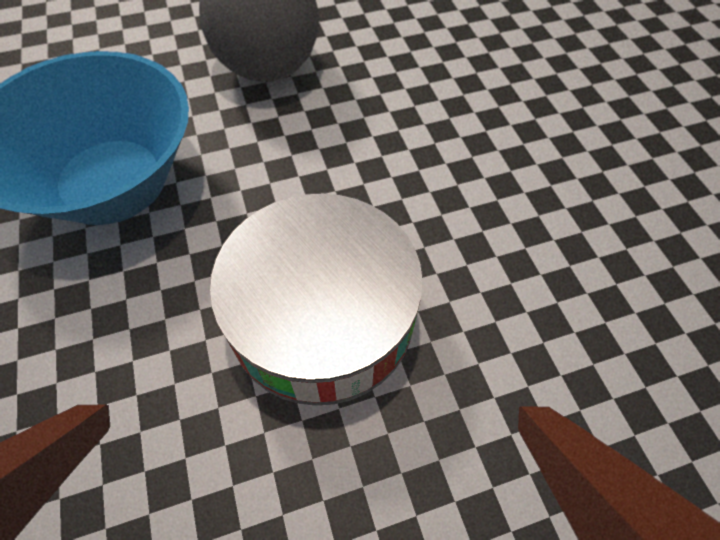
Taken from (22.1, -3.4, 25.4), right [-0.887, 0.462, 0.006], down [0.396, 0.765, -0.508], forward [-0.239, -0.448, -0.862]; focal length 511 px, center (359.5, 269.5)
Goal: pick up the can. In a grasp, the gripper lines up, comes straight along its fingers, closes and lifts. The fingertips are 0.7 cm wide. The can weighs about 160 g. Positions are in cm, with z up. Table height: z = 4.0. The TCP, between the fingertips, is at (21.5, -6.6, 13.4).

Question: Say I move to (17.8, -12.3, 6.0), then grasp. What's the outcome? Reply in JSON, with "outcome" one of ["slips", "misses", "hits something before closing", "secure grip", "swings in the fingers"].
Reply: {"outcome": "hits something before closing"}

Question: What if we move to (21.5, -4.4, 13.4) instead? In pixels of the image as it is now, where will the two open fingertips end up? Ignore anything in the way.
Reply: (134, 507) and (580, 508)

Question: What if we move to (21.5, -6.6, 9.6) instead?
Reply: (163, 449) and (483, 450)

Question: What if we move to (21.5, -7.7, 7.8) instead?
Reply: (171, 429) and (452, 430)

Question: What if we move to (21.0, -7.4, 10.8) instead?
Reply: (159, 408) and (491, 409)

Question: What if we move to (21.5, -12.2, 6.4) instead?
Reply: (149, 337) and (386, 339)

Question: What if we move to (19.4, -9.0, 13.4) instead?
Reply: (169, 296) and (530, 298)

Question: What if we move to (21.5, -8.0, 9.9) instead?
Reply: (146, 405) and (459, 406)
